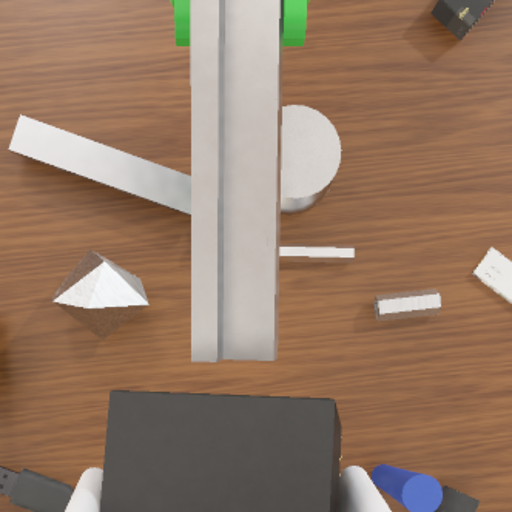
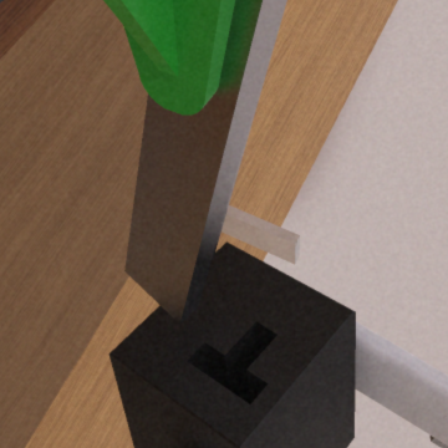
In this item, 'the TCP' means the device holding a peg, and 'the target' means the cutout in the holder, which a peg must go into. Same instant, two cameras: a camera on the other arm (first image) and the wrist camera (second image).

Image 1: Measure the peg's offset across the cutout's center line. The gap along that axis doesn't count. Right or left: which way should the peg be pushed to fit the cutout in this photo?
It should be pushed to the left.
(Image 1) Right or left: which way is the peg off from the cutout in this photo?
It's off to the right.
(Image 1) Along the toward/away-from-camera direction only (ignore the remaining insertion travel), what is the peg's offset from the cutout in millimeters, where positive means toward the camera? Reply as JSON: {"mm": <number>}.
{"mm": -17.1}
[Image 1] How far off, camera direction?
17.1 mm too far from the camera.
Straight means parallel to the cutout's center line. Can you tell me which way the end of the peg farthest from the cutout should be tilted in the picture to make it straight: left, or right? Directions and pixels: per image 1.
Right
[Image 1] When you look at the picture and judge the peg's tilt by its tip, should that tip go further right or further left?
The tip should go further left.
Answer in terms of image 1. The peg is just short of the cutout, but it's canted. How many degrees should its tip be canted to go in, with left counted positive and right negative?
+3°
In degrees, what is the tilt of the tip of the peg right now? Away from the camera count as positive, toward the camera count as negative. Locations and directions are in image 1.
+18°
